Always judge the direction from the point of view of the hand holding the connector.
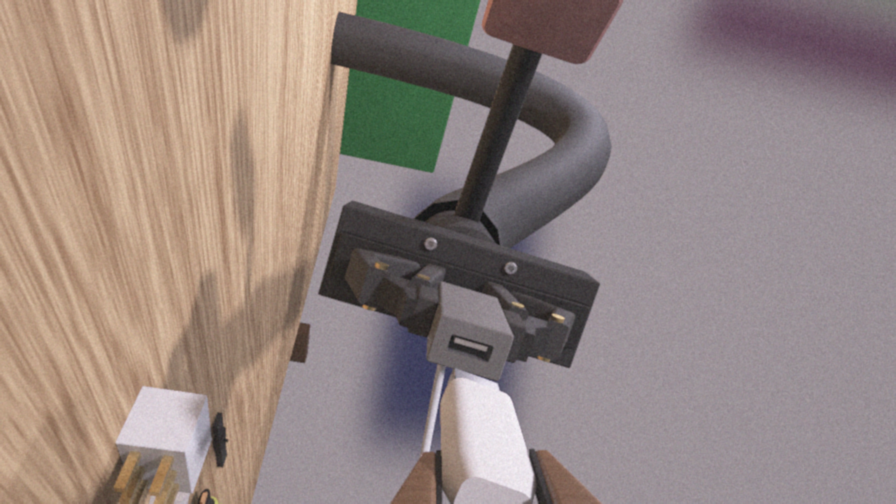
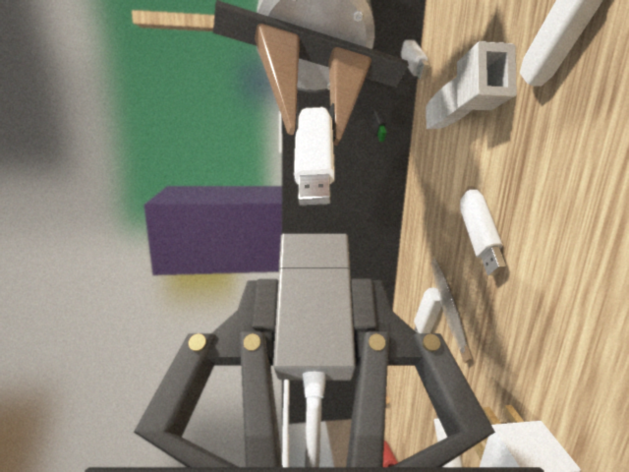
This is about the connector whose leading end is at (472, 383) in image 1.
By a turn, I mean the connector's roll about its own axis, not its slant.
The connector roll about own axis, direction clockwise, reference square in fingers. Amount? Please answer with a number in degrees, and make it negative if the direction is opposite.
22
